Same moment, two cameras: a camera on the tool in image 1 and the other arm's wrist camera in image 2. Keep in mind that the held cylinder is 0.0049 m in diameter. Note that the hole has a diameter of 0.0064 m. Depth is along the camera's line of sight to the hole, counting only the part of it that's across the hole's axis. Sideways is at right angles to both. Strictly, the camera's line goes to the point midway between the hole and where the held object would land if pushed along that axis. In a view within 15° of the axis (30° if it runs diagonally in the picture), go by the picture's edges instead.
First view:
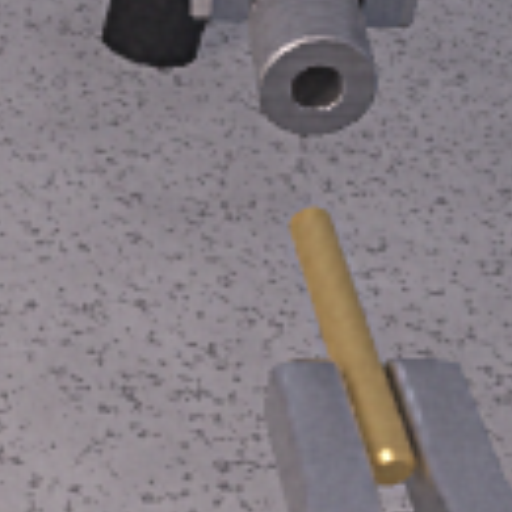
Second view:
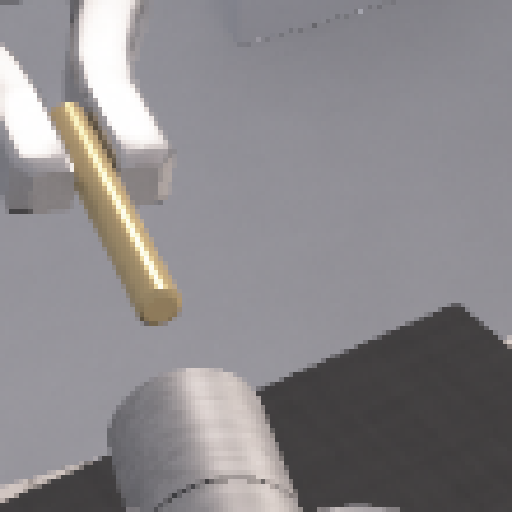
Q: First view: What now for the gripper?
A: Swing the held cylinder's rear end 5° left and 2° to the near side, pivoting on its leading end. Shift the held cylinder 3.7 mm right and 2.5 mm to the near side. Then slide it straight in.
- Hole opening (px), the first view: [317, 88]
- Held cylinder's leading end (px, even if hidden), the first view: [309, 221]
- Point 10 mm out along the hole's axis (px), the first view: [326, 132]
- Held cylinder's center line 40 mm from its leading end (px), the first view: [390, 468]
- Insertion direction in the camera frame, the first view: [0.11, -0.62, 0.77]
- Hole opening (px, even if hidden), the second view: [184, 426]
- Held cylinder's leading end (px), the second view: [161, 310]
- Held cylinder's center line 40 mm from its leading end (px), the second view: [65, 121]
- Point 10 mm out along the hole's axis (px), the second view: [163, 363]
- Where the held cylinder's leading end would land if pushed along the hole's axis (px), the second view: [208, 453]
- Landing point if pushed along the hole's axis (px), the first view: [290, 110]
